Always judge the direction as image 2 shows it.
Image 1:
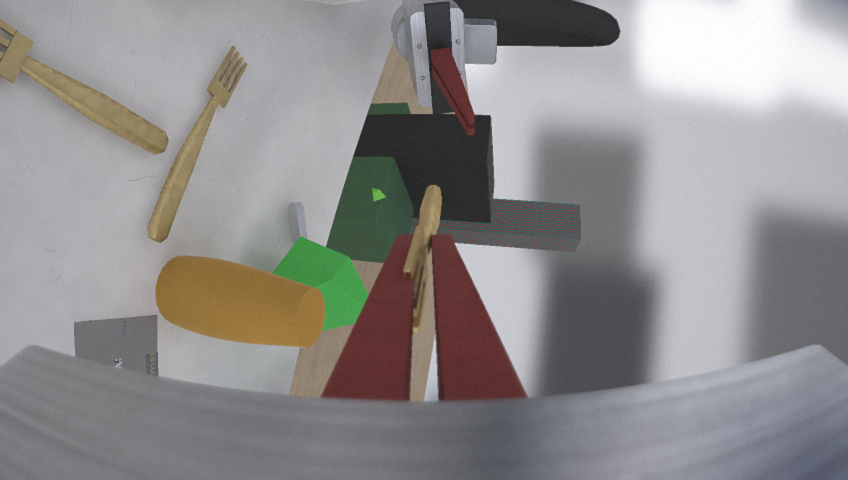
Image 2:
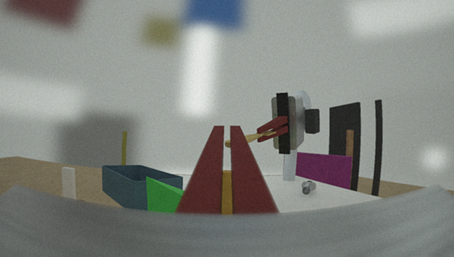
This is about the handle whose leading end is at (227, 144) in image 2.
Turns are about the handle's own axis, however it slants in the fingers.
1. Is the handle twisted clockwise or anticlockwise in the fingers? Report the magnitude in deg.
7° clockwise
